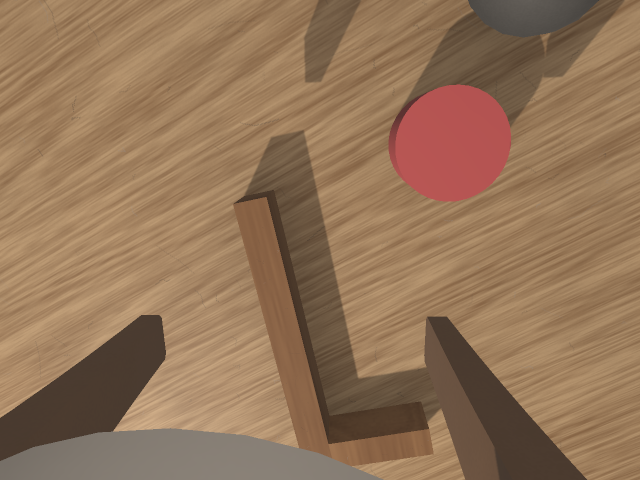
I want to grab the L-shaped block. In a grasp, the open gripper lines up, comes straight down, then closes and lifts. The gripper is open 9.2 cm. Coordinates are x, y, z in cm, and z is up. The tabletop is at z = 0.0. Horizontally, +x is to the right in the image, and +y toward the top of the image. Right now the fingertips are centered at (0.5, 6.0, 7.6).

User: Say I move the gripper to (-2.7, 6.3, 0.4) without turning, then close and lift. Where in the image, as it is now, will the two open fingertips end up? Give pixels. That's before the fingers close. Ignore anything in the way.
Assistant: (158, 264) and (334, 264)

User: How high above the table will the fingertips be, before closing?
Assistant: 0.4 cm

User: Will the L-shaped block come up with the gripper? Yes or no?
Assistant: Yes
